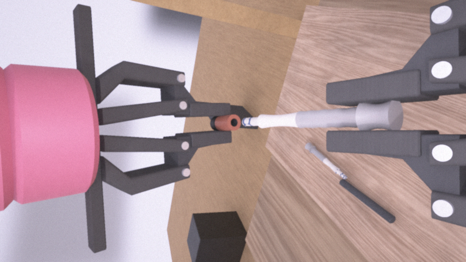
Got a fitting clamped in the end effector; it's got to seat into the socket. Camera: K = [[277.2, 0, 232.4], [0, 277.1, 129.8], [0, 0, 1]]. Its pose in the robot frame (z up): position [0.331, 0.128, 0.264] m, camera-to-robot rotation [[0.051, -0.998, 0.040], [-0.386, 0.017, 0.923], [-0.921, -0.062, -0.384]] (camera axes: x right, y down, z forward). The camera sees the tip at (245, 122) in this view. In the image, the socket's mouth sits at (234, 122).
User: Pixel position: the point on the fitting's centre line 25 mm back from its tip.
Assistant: (276, 120)
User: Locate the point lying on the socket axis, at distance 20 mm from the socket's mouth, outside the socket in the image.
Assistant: (253, 121)
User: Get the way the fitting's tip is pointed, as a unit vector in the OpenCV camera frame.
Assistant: [-0.60, 0.00, 0.80]
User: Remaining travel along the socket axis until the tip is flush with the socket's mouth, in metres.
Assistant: 0.0116 m
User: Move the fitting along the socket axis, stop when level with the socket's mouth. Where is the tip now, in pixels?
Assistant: (234, 122)
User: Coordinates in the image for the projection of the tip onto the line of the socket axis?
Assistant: (245, 121)
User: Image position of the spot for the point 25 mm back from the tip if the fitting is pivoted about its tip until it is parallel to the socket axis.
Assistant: (274, 120)
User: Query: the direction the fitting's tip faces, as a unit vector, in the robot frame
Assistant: [0.00, 0.97, 0.24]
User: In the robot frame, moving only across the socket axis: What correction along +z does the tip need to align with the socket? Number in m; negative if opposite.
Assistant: 0.0000
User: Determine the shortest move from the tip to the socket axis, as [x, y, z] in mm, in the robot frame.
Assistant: [0.0, 0.0, 0.0]
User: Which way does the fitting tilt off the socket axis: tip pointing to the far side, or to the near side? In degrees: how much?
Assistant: 4 deg to the near side
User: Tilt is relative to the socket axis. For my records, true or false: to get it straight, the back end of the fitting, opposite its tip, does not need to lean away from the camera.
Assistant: True
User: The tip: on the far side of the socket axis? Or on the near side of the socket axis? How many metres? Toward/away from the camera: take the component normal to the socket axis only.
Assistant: 0.0000 m
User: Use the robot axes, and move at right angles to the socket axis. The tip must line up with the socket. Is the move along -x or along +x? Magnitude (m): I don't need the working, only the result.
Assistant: 0.0000 m
